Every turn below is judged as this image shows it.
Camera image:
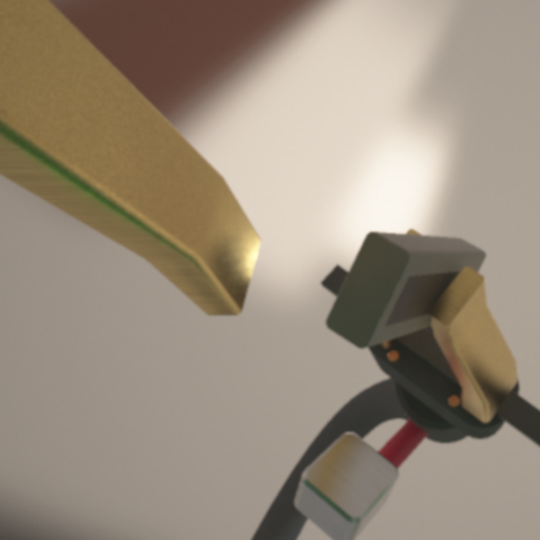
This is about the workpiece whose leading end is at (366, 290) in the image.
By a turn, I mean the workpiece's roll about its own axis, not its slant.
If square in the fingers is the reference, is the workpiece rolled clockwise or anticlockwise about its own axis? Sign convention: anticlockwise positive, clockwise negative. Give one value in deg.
4.8
